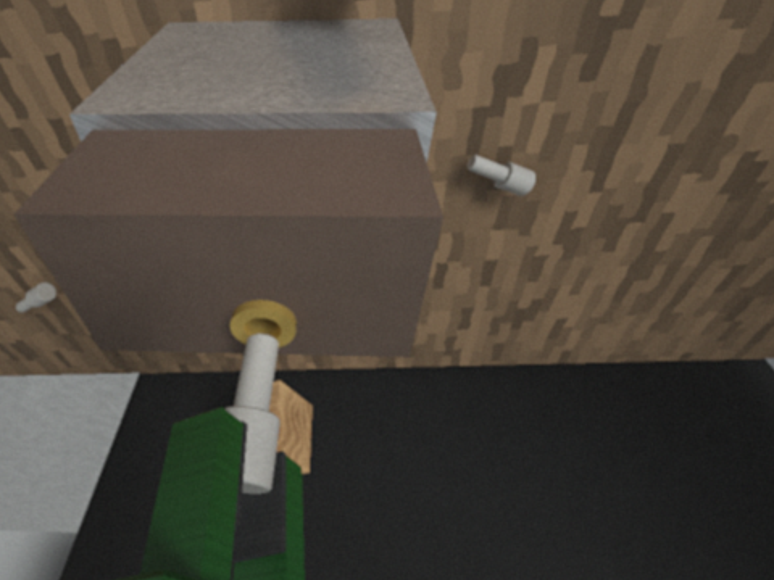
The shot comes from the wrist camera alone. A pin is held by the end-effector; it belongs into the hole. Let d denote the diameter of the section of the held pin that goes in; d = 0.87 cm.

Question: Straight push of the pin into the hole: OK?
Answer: No. Swing the pin's back end 9 degrees to the near side, pivoting on its tip. Move the pin 2 mm to the near side. Then push it straight in.
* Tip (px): (263, 340)
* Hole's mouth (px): (262, 329)
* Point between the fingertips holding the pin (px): (243, 444)
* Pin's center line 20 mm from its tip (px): (250, 413)
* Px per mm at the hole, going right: 3.6
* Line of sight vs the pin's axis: 63 degrees
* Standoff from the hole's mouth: 2 mm
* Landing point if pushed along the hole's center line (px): (264, 333)
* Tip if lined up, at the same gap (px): (261, 336)
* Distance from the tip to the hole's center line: 2 mm
